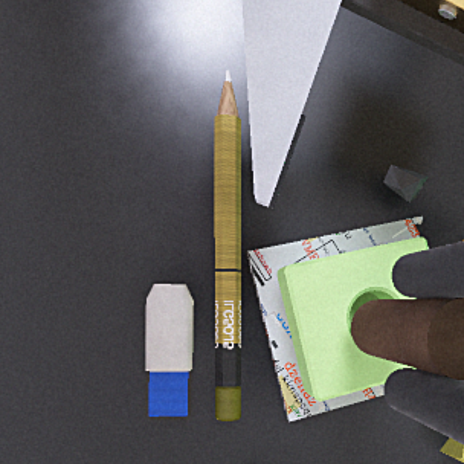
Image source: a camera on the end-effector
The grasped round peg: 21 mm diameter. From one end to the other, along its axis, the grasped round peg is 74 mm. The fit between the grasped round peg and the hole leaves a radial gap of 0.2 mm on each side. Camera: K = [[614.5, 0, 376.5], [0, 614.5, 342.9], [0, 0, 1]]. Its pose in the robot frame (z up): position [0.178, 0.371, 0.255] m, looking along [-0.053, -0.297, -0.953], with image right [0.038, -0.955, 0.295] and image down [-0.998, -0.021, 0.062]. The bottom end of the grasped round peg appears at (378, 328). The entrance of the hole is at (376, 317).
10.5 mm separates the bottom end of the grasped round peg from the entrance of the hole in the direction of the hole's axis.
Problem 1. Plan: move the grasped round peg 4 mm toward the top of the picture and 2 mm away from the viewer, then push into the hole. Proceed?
Yes. It's already straight, so go ahead.
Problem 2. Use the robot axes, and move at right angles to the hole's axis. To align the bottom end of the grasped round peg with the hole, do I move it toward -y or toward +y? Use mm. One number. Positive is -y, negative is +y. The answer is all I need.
+3
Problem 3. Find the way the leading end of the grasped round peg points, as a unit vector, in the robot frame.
[0.00, 0.00, -1.00]
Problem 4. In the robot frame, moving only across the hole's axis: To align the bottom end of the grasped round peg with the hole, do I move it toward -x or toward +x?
+x
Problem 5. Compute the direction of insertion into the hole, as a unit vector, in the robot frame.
[0.00, 0.00, -1.00]
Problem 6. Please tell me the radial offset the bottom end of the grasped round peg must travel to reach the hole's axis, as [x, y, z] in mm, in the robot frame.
[3.6, -2.5, 0.0]
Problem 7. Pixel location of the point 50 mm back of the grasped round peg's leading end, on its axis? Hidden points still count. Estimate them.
(429, 334)
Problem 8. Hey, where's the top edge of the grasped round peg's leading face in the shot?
(381, 299)
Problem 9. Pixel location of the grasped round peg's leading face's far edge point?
(404, 330)
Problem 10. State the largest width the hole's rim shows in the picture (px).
55 px
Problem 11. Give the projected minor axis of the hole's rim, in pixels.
52 px
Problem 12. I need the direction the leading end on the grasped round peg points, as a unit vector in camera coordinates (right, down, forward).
[-0.30, -0.06, 0.95]
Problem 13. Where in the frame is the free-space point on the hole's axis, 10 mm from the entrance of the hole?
(384, 318)
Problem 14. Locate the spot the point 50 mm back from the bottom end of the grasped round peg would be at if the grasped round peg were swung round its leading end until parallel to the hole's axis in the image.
(429, 334)
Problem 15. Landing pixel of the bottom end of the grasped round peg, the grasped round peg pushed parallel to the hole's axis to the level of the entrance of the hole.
(370, 326)
